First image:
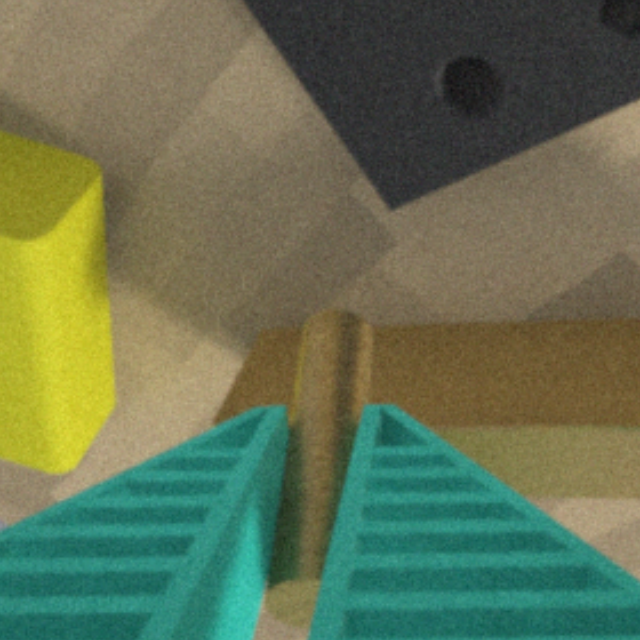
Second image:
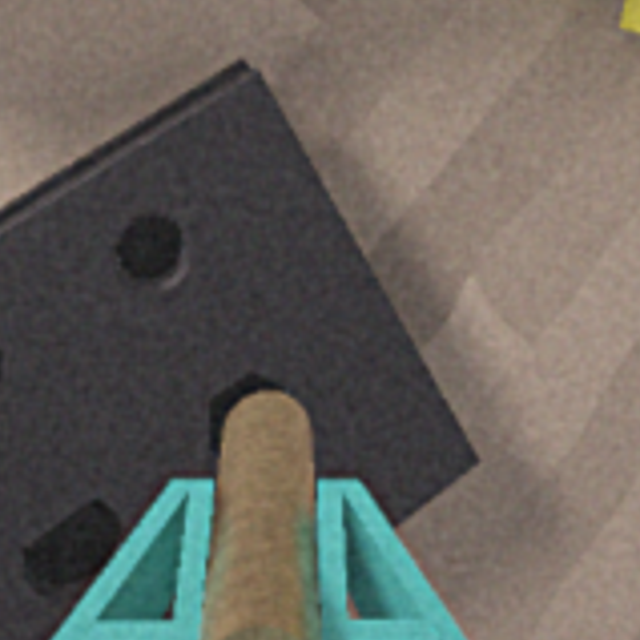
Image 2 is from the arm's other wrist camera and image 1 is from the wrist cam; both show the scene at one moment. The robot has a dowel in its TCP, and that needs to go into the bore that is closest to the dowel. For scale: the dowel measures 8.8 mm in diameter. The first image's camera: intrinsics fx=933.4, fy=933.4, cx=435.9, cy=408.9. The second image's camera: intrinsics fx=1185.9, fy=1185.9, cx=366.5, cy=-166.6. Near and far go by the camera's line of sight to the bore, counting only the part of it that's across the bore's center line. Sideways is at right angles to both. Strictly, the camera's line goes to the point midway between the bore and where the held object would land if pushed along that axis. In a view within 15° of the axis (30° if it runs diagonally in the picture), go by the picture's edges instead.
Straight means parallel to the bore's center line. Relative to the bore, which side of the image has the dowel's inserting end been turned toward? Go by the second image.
Right

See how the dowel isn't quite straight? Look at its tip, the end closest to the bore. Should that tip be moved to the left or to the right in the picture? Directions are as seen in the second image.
Left

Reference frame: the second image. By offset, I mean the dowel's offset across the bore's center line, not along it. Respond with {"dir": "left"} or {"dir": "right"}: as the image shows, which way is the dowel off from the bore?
{"dir": "right"}

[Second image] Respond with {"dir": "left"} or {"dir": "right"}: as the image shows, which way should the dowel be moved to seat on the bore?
{"dir": "left"}

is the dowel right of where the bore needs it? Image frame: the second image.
yes

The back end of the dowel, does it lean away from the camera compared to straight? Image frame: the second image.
No

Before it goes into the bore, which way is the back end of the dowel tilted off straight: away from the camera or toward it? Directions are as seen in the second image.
The back end is tilted 5° toward the camera.

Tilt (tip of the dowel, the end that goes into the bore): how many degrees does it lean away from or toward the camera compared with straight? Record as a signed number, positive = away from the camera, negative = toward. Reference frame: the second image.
5°
